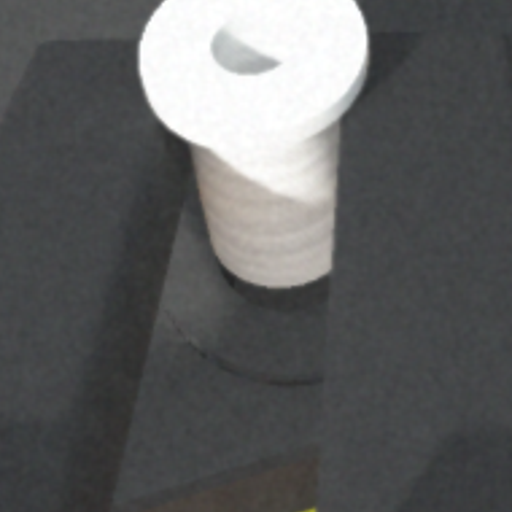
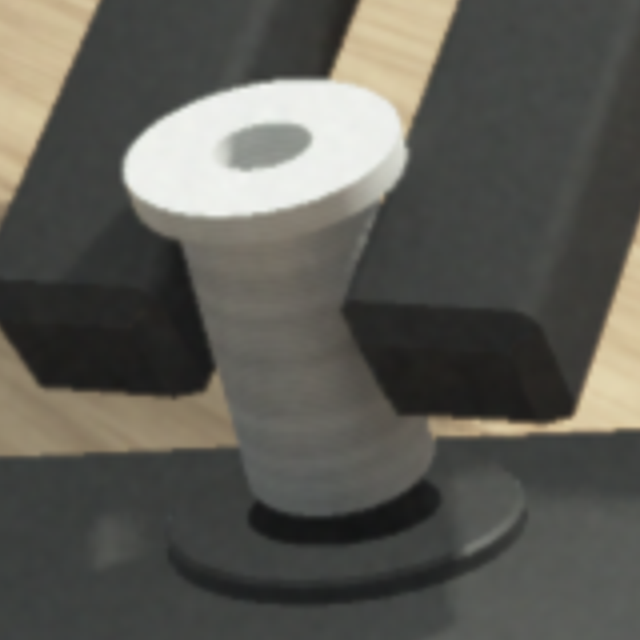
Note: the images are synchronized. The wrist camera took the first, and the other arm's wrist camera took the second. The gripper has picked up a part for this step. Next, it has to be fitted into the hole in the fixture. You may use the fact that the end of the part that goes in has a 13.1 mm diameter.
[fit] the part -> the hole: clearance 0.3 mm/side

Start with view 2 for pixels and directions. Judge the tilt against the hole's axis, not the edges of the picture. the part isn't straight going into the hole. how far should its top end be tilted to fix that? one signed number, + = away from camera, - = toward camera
+10°
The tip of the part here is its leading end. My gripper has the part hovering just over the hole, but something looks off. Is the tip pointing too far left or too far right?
Too far right.
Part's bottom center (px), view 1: [282, 221]
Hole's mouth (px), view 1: [288, 237]
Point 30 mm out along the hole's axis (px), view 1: [250, 71]
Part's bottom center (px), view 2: [341, 461]
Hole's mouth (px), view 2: [344, 507]
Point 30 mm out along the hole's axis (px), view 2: [278, 66]
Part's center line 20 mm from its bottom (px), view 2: [274, 195]
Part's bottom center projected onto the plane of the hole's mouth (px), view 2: [347, 507]
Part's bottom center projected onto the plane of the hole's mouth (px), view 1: [286, 237]
